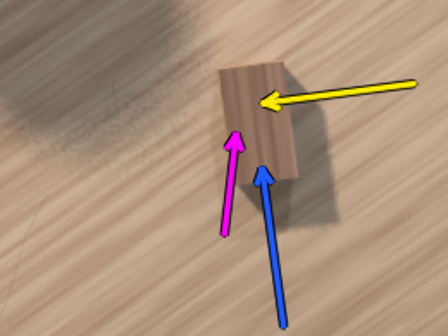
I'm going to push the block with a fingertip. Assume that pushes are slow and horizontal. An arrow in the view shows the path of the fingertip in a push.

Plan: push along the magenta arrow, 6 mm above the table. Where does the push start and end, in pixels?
From (224, 234) to (236, 134)

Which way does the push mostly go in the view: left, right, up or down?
up

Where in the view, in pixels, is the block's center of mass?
(257, 121)

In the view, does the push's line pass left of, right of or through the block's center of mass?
Left of it

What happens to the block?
It slides, and turns clockwise by about 30° (seen from above).
